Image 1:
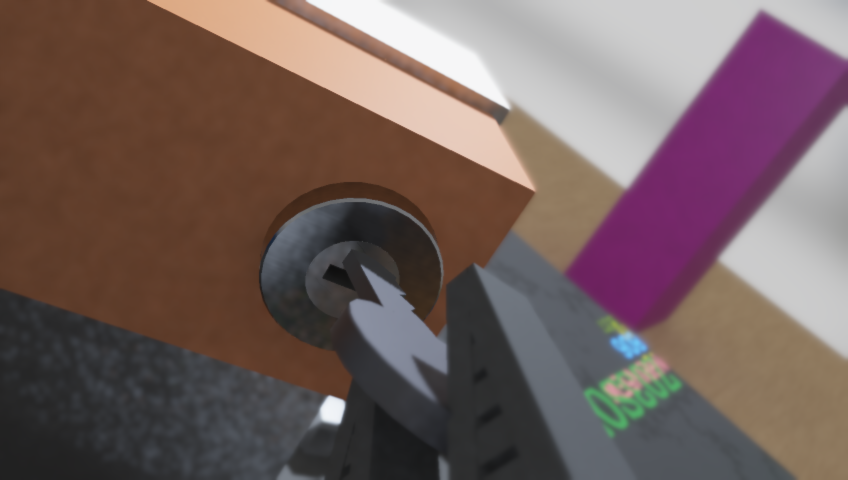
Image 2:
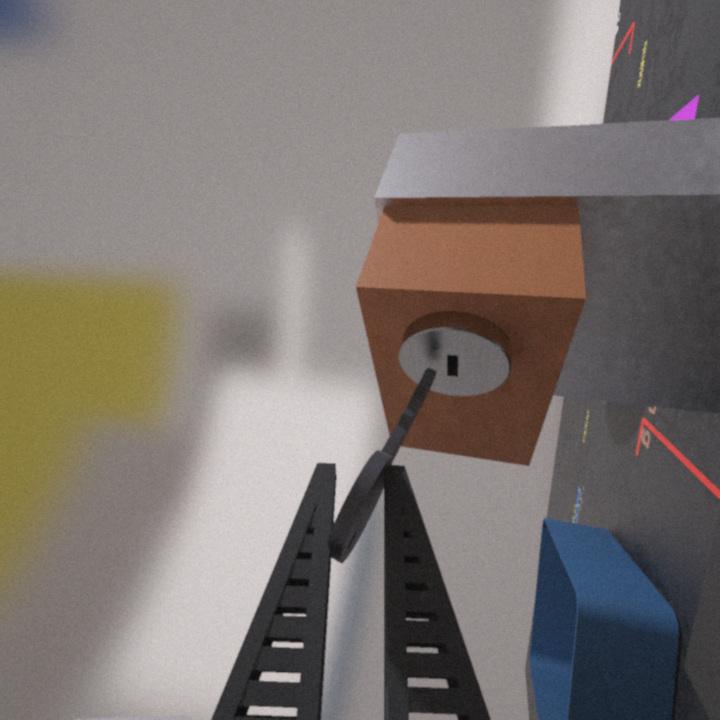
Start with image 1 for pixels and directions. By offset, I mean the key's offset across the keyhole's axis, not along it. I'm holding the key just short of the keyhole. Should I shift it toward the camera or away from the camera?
I should shift it away from the camera.
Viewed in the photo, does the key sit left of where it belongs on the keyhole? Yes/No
No
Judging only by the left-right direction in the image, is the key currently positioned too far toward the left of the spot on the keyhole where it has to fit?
No
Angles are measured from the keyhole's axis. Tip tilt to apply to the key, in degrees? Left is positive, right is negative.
-8°
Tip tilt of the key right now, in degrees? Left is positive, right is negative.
+8°
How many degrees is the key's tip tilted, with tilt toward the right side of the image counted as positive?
-8°
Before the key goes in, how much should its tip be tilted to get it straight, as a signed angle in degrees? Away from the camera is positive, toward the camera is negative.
-12°
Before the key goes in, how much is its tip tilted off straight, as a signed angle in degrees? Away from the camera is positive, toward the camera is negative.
+12°
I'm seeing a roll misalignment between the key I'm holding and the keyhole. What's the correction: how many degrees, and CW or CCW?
10° CCW
